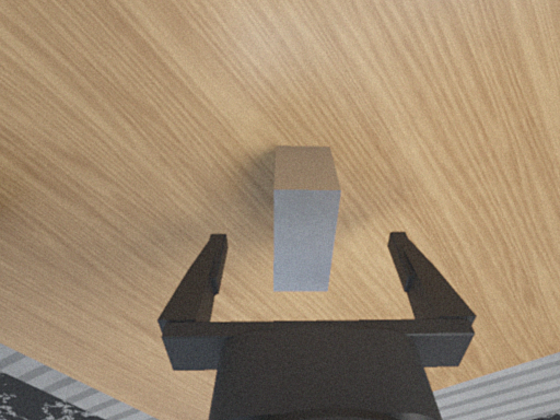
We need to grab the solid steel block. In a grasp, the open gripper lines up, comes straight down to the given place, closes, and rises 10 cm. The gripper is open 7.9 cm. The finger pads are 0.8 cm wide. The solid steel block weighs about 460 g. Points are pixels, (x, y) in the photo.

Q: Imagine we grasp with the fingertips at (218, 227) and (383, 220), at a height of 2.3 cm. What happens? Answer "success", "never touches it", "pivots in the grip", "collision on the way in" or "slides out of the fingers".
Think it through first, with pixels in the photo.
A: Way in: clear.
The fingers overlap it by 1.4 cm from their tips.
Width at the pads: 2.6 cm
Once gripped, the pads press on it head-on.
Weight: about 460 g
Center of mass: (301, 218), 0.1 cm horizontally from the middle of where it's gripped
The pads can hold that.
Answer: success
